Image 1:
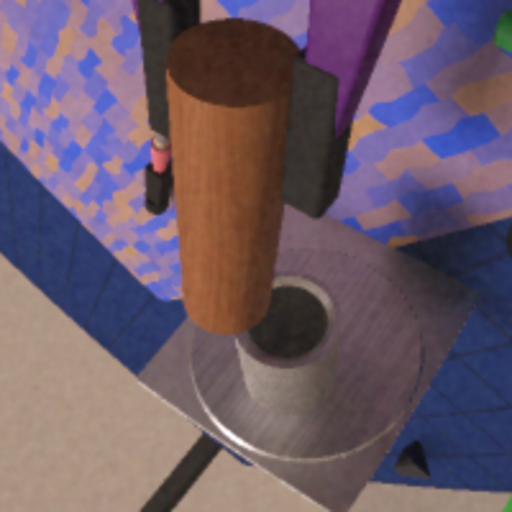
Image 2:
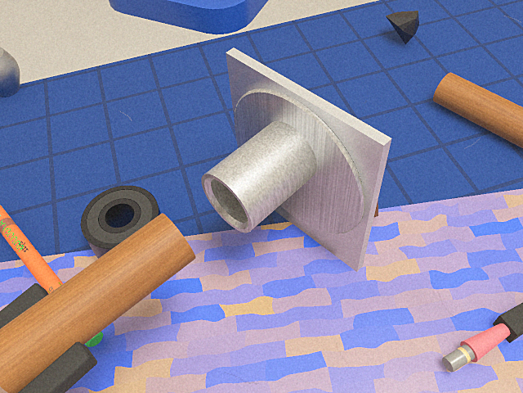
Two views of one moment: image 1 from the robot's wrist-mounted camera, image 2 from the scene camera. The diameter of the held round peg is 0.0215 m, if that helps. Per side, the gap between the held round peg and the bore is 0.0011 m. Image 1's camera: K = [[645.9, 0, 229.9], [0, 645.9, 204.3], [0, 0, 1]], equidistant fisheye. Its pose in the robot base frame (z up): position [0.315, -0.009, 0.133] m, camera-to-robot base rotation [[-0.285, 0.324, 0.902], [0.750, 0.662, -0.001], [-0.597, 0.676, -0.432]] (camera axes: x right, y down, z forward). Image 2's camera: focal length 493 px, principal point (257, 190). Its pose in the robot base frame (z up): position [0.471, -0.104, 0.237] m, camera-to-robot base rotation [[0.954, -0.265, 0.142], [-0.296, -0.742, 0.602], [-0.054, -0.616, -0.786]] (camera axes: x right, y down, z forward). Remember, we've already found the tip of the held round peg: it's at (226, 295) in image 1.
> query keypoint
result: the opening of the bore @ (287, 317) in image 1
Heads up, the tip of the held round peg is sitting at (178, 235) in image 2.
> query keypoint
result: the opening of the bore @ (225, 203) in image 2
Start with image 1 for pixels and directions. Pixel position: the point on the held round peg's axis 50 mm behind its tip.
(231, 161)
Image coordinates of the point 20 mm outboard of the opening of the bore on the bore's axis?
(285, 283)
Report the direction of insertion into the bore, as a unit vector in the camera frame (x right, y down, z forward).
[0.10, 0.60, 0.79]
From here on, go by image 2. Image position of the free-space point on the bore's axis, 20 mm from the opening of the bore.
(191, 232)
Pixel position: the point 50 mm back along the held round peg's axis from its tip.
(63, 321)
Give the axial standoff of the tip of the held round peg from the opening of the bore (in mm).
29 mm
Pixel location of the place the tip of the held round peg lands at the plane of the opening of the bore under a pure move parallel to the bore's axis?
(233, 191)
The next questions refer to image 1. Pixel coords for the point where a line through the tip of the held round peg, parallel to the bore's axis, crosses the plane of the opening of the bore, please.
(237, 344)
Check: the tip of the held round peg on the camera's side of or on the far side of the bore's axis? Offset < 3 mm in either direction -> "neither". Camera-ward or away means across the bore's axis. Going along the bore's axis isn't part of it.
Camera's side
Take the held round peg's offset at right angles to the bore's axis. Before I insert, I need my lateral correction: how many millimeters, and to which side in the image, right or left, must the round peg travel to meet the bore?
15 mm, right
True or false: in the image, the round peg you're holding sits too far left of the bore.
True
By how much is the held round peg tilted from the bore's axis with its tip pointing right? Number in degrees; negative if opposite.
-7
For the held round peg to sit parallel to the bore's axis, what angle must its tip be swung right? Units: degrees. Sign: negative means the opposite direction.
7
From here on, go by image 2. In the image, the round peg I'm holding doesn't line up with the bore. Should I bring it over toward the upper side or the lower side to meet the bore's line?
lower
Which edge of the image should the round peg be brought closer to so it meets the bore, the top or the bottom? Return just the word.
bottom
